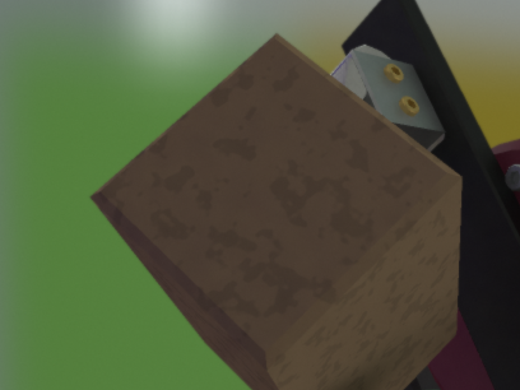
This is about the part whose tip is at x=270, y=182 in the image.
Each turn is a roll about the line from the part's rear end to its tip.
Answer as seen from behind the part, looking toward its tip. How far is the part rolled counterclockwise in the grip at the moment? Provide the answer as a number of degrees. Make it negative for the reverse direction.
-26
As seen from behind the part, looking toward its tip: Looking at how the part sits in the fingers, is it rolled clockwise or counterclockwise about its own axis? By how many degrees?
clockwise, 26°
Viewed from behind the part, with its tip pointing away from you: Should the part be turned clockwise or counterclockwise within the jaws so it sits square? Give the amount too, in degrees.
counterclockwise, 26°
